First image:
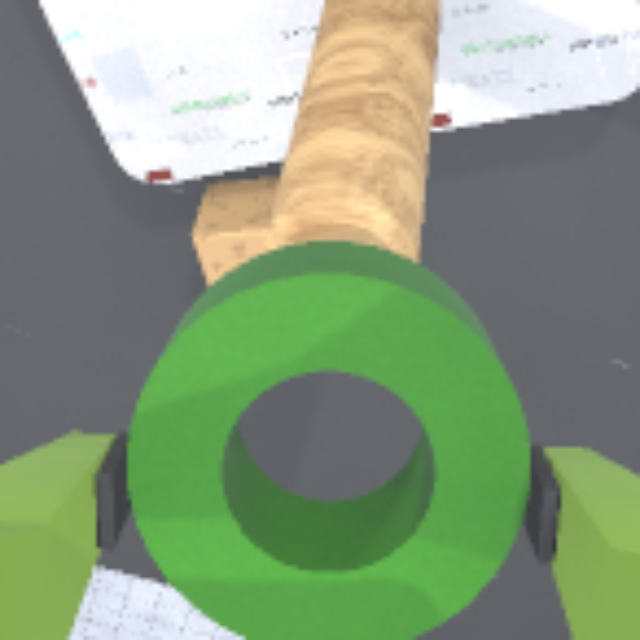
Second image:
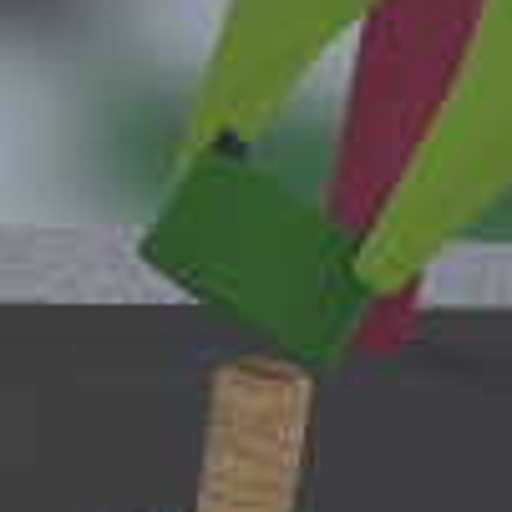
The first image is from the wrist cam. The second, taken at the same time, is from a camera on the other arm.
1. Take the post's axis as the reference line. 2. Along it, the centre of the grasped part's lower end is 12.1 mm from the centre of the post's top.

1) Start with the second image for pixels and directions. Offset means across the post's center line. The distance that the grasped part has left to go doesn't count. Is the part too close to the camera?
Yes.
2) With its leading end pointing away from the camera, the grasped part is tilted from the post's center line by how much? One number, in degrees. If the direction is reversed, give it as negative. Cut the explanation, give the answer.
-19
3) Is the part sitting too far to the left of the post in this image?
Yes
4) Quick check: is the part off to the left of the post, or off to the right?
It's off to the left.
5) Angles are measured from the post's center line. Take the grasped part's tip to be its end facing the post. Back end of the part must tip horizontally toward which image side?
Left
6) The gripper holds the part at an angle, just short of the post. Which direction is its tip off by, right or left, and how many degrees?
Left, 24 degrees
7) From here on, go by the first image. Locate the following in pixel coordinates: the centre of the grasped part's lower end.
(330, 414)
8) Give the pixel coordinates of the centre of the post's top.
(338, 270)
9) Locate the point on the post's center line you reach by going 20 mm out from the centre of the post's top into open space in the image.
(318, 390)
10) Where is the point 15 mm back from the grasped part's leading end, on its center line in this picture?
(329, 454)
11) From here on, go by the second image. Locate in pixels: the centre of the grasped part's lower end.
(230, 313)
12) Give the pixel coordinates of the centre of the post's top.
(265, 369)
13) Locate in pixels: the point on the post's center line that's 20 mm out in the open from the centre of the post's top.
(281, 267)
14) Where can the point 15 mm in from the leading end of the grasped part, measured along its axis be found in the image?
(274, 244)
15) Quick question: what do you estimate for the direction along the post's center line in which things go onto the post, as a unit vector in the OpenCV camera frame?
[-0.14, 0.92, 0.36]
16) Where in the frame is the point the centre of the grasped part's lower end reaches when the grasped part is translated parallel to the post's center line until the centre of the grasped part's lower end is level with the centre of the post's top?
(221, 376)
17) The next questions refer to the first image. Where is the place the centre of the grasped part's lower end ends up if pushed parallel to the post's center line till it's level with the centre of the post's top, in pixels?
(341, 344)
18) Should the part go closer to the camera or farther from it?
Closer
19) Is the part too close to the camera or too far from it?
Too far
